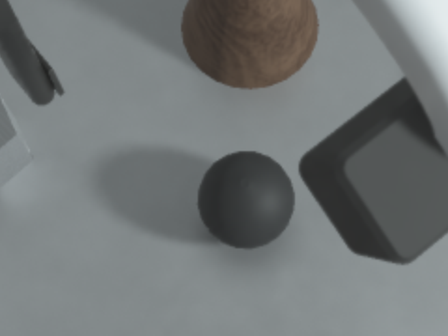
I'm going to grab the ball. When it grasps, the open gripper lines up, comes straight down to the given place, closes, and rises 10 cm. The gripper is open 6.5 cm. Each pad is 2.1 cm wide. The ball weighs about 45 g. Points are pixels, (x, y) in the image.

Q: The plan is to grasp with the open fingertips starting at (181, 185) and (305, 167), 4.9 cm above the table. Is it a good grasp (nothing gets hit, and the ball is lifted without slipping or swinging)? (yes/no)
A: no
